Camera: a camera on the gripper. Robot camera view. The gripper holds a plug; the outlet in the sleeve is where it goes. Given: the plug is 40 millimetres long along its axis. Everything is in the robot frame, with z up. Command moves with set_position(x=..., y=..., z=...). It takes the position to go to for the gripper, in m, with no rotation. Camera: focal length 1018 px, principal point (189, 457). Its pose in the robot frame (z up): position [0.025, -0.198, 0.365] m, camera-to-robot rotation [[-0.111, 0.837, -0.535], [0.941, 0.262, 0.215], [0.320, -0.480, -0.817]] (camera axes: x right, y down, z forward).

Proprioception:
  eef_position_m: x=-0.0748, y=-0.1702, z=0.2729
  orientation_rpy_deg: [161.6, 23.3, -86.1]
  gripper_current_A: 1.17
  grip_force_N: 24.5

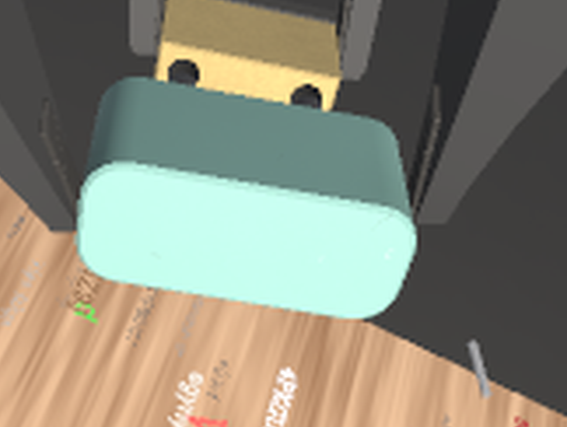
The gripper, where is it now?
x=-0.0748, y=-0.1702, z=0.2729
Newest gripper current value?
1.17 A
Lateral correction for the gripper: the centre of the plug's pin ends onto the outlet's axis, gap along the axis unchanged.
set_position(x=-0.0748, y=-0.1702, z=0.2729)
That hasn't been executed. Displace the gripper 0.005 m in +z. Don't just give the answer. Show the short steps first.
Now at x=-0.0748, y=-0.1702, z=0.2729
Move by x=0.0000, y=0.0000, z=0.0050
x: -0.0748 + 0.0000 = -0.0748
y: -0.1702 + 0.0000 = -0.1702
z: 0.2729 + 0.0050 = 0.2779
Answer: set_position(x=-0.0748, y=-0.1702, z=0.2779)
